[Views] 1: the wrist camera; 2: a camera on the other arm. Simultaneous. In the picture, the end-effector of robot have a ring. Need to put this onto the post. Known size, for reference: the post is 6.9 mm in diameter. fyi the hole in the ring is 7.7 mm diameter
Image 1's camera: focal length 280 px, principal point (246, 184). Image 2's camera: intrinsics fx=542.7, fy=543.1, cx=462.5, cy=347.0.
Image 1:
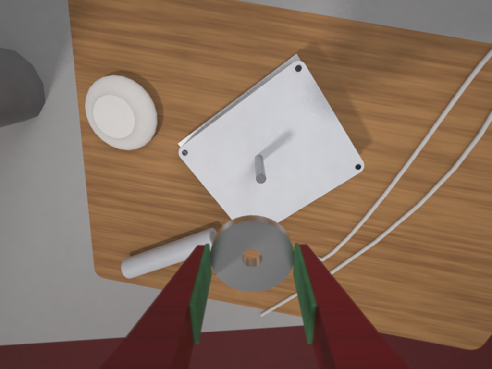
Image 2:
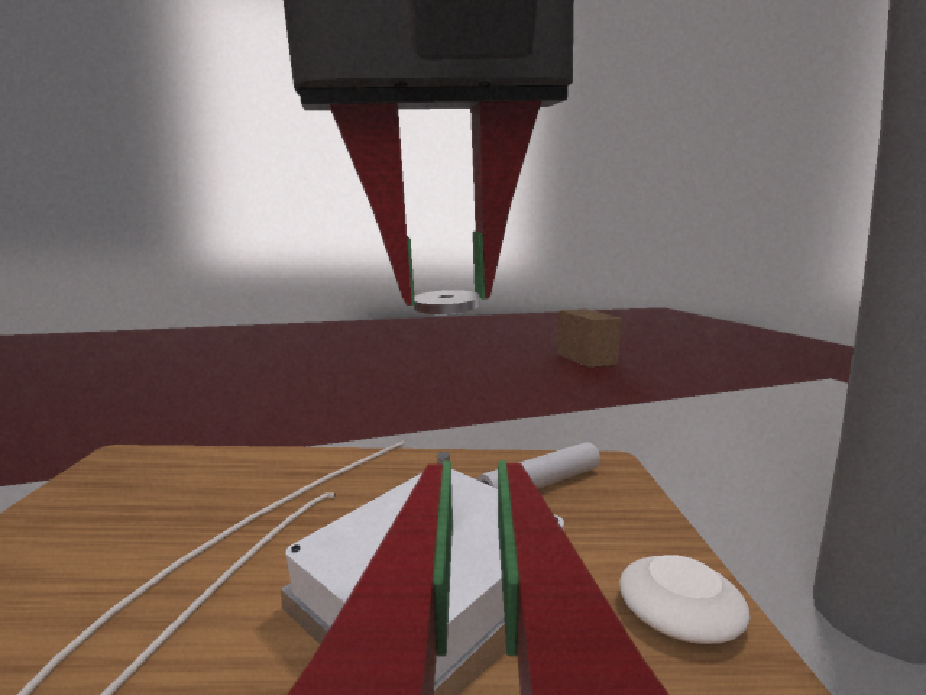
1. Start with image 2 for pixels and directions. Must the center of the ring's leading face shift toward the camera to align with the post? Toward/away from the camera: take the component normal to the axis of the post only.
yes
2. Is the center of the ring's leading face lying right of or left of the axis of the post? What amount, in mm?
right, 5.9 mm
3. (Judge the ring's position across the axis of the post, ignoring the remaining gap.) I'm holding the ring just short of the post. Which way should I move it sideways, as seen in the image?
Left.
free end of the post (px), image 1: (261, 178)
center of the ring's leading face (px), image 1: (252, 250)
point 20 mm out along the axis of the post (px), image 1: (262, 190)
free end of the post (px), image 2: (443, 454)
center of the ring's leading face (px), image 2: (446, 306)
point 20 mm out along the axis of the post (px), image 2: (441, 419)
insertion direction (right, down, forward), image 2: [0.04, 0.95, 0.30]
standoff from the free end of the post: 77.1 mm
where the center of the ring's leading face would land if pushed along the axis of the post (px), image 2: (454, 451)
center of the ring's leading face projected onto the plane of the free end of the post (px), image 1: (251, 181)
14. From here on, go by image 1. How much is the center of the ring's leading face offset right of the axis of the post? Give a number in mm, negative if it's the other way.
-6.4
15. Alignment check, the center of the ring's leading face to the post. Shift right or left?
right
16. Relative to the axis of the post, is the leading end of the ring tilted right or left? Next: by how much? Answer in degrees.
0.0°
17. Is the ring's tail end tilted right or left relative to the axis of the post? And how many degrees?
0.0°
